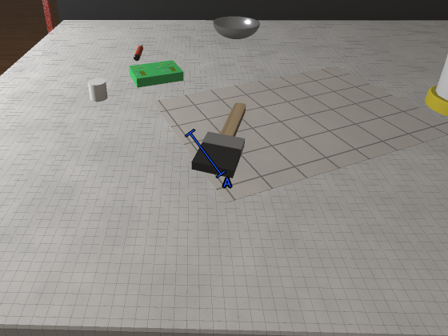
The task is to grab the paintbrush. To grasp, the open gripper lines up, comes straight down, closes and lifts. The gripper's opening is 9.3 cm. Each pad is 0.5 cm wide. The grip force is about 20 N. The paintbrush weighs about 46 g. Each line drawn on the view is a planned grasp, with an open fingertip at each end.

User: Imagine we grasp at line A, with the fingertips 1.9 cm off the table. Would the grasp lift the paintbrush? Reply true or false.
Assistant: false
